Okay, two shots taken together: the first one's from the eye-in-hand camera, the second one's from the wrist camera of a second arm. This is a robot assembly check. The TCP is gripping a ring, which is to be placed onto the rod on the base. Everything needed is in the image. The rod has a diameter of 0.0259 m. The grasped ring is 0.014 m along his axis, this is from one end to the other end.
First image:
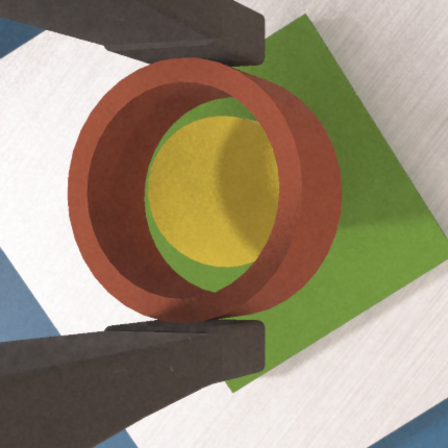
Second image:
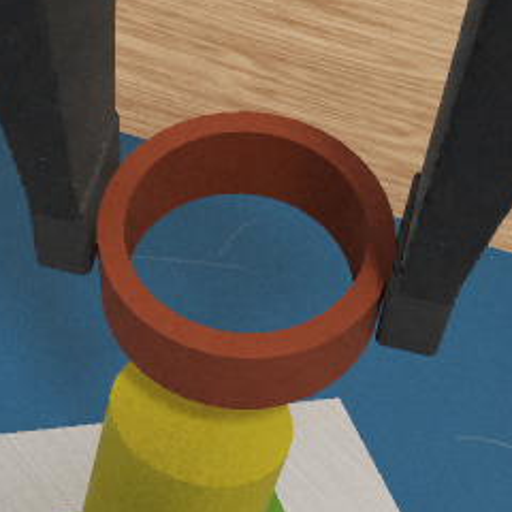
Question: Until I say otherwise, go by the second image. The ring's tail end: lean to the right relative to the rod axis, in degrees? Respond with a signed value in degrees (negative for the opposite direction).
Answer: -6

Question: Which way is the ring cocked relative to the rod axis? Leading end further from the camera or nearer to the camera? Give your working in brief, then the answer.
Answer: If it were straight, the ring would be seen about 49° from end-on
It's seen about 31° from end-on
Its tail end leans 49 - 31 = 18° nearer to the camera, so its leading end points further from the camera
Final answer: further

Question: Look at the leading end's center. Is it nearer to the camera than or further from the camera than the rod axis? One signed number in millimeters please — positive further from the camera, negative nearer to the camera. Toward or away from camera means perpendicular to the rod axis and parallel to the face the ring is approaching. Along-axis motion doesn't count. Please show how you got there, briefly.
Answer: Leading end at [238, 286], rod at [201, 412]
Gap along the axis ≈ 20.5 mm
Pushed straight on, it lands at [206, 389]
Its miss has a component of 23.9 px further from the camera
Scale that way ≈ 5.13 px/mm
Offset = 23.9 / 5.13 = 4.7 mm
Final answer: 4.7

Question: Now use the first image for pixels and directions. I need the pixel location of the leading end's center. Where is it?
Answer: [230, 195]

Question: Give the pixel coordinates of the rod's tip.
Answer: [224, 192]

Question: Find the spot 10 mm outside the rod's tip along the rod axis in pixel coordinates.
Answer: [213, 194]

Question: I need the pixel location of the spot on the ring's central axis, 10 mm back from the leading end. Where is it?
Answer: [196, 192]

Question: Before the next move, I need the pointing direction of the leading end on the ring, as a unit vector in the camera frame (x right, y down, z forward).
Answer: [0.28, 0.00, 0.96]

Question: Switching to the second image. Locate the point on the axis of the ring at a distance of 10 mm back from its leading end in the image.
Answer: [242, 245]

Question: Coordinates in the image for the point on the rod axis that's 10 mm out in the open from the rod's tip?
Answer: [216, 364]

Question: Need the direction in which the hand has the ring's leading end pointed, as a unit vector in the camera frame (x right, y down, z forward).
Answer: [0.11, 0.53, 0.84]

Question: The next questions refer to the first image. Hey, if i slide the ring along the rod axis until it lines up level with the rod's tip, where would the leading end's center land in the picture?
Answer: [251, 190]

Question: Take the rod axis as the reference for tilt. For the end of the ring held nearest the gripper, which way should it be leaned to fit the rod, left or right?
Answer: right
